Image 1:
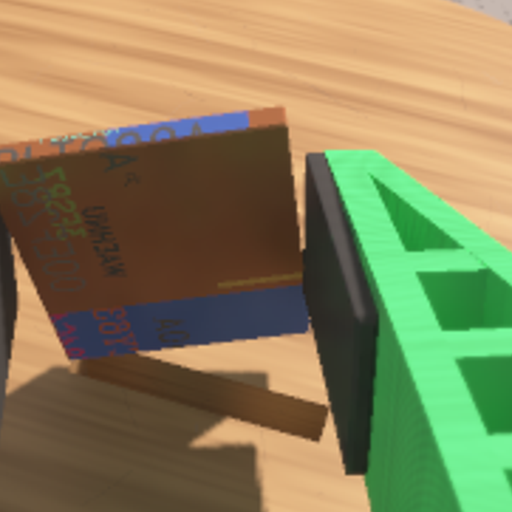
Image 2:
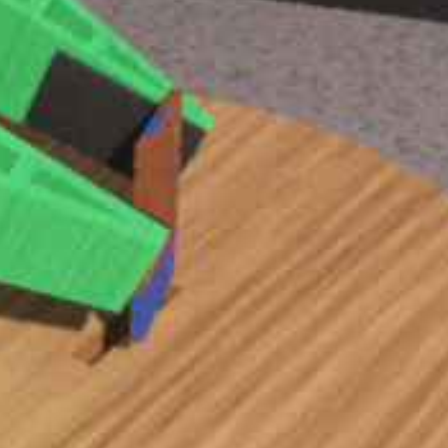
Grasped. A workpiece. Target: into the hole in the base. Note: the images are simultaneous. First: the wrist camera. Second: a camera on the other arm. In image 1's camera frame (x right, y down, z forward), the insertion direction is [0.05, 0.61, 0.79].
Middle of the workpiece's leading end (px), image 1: [188, 338]
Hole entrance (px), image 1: [197, 389]
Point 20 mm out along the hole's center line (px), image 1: [197, 263]
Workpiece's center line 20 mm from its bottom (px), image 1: [155, 223]
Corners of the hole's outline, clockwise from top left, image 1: [83, 338], [330, 406], [319, 442], [67, 371]
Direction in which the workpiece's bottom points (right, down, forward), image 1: [0.18, 0.53, 0.83]
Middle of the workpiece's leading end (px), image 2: [153, 305]
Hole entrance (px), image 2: [128, 320]
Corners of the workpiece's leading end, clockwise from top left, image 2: [162, 271], [174, 272], [143, 343], [129, 341]
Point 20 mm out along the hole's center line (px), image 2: [138, 219]
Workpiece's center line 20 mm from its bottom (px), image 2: [157, 191]
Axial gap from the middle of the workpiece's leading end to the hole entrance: 3.6 mm
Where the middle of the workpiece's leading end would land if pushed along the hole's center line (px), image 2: [151, 322]
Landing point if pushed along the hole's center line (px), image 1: [188, 358]
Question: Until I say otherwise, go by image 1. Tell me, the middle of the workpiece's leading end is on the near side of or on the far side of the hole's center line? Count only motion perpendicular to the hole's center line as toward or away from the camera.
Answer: Far side
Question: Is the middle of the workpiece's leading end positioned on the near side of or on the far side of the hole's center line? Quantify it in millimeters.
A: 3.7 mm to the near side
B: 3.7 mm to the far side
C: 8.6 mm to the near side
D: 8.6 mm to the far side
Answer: B
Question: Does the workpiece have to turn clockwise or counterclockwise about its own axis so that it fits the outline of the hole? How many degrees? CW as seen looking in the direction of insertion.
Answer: Clockwise, 21.6 degrees
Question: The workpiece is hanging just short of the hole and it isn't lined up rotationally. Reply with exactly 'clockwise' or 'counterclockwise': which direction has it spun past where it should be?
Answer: counterclockwise
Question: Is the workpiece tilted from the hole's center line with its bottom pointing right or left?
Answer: Right
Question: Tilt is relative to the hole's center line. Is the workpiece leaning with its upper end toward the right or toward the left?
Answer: Its upper end is leaning toward the left.
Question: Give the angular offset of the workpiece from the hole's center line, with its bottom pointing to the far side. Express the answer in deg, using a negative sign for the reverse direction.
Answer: 5.6
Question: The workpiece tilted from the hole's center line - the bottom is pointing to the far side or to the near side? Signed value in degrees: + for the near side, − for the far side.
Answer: -5.6
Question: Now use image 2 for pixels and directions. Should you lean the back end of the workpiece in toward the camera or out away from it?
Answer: toward
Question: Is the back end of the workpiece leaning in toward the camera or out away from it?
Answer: away
